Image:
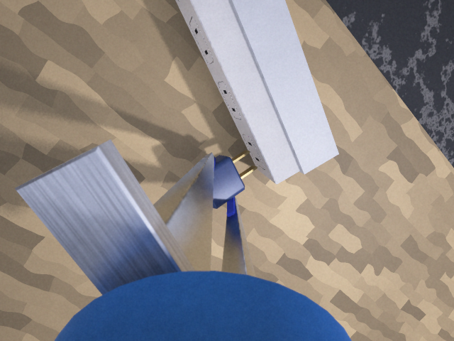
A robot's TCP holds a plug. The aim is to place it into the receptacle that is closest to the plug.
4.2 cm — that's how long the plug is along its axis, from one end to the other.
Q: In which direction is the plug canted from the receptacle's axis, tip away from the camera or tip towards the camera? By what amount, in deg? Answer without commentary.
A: Away, 13°

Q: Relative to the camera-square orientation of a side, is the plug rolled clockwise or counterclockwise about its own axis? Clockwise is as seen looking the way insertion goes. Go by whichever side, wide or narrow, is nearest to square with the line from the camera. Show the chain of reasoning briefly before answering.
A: Across its tip, its midline runs from (247, 150) to (255, 167)
Square to the camera, that would run from (246, 150) to (257, 167)
So it's rolled about 20° clockwise
=> Clockwise
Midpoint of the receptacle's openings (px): (253, 151)
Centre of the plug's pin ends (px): (251, 159)
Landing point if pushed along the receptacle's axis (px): (255, 156)
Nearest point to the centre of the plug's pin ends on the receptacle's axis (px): (249, 154)
